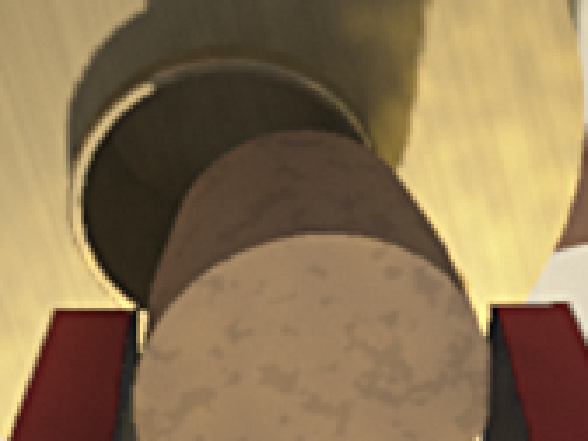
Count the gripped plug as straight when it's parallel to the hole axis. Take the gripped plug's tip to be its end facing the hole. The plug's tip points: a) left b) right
a

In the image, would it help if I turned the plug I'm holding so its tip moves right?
Yes

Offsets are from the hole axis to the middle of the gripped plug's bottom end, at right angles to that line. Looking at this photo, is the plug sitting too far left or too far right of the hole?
It's sitting too far right.

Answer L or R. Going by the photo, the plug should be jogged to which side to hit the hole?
L

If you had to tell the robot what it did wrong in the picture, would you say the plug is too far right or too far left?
I'd say it's too far right.

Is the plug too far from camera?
Yes

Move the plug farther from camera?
No

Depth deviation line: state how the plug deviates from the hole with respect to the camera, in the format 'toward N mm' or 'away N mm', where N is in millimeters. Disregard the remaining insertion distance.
away 3.0 mm
